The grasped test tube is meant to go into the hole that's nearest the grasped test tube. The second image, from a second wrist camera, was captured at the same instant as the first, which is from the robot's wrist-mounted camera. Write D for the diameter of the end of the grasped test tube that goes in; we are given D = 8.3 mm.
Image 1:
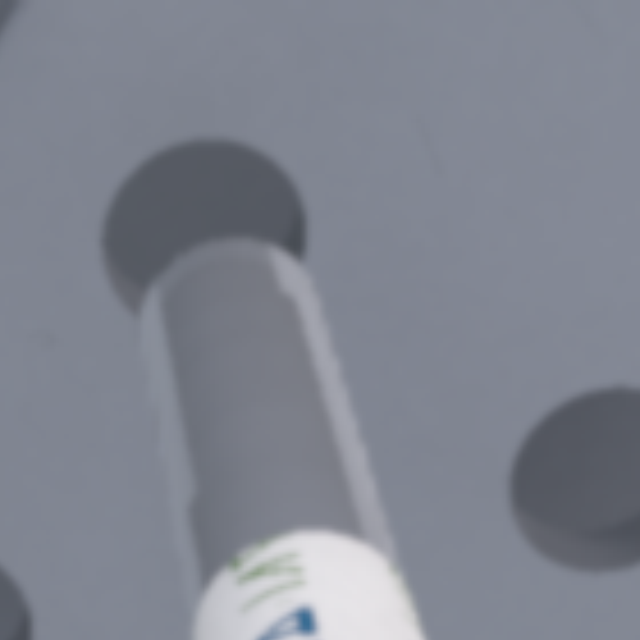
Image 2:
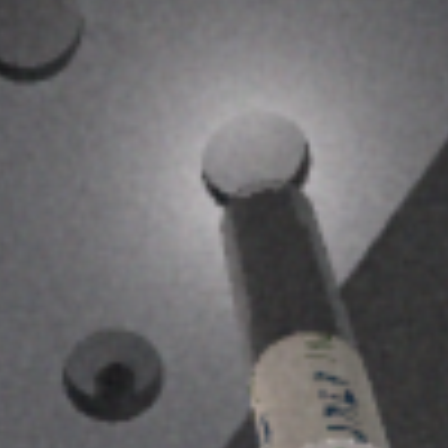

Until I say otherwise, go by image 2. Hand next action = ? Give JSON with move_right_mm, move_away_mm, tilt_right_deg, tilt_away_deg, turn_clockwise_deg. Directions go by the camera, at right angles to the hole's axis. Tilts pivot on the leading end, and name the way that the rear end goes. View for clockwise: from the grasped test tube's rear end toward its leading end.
{"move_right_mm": 0.2, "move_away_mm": -0.7, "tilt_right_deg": 0, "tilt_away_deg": 0, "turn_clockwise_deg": 0}
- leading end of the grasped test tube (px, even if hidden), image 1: [227, 317]
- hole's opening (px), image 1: [204, 239]
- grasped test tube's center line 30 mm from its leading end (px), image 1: [291, 582]
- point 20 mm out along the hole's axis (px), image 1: [239, 386]
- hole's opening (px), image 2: [255, 164]
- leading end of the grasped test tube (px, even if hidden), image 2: [267, 221]
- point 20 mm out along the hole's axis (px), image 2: [274, 240]
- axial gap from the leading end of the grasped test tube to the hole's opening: 0.0132 m
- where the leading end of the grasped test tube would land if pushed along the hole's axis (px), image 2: [255, 172]
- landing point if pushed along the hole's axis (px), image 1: [205, 224]
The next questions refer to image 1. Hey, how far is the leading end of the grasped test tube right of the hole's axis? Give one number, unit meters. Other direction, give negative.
0.0002
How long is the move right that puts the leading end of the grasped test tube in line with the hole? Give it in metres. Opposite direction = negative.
-0.0002
